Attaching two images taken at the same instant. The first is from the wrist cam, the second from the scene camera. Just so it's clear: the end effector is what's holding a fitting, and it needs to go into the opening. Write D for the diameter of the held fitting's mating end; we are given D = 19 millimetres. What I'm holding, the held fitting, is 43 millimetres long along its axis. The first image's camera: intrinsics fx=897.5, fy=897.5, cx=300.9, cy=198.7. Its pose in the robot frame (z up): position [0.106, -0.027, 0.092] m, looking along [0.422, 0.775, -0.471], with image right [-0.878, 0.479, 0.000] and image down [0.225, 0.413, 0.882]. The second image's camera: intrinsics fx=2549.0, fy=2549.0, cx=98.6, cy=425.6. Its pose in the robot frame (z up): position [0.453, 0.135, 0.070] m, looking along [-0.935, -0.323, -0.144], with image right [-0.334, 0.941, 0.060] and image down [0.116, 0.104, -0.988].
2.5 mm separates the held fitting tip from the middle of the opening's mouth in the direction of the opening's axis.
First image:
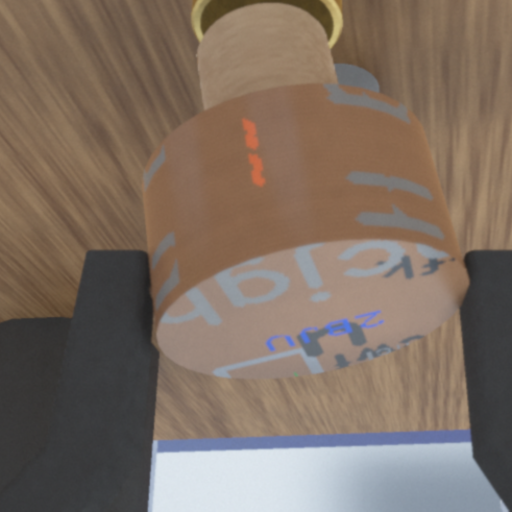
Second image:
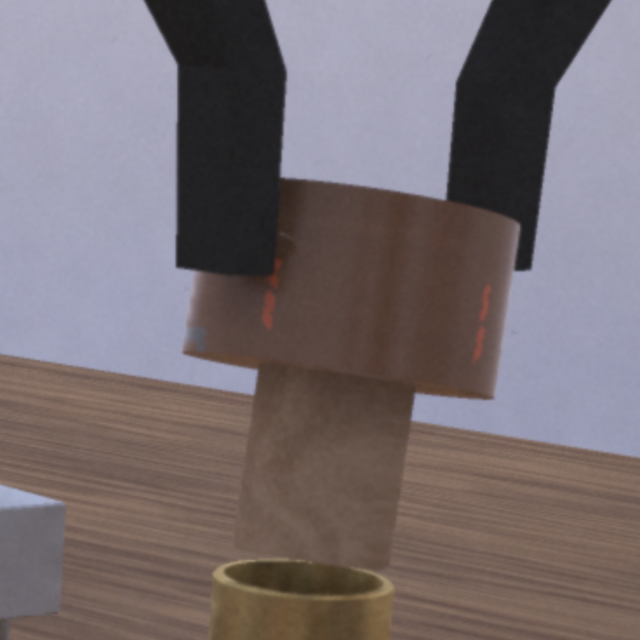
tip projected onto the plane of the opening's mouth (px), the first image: [262, 34]
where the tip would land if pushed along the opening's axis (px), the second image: [308, 580]

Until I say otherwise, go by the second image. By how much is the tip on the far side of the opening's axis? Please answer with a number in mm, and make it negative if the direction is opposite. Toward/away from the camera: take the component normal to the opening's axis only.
-2
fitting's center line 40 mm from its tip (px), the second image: [359, 230]
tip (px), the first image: [261, 47]
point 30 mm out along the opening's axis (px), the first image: [262, 212]

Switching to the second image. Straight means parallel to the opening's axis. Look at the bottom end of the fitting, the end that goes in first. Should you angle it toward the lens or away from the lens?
away

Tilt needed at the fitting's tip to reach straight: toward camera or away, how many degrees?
Away, 9°
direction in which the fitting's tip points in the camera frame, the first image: [-0.17, -0.84, 0.51]
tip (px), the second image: [309, 559]
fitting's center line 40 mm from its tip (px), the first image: [310, 295]
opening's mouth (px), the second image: [303, 577]
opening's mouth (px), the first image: [267, 27]

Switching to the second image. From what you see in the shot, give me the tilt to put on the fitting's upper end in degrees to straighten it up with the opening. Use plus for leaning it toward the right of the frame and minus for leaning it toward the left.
-4°

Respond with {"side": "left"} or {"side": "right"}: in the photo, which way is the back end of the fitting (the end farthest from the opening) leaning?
{"side": "right"}

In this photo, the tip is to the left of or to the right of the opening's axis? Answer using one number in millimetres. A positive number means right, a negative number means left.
1

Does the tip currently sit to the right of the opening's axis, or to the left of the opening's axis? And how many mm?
right, 1 mm
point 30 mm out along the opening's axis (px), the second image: [321, 330]
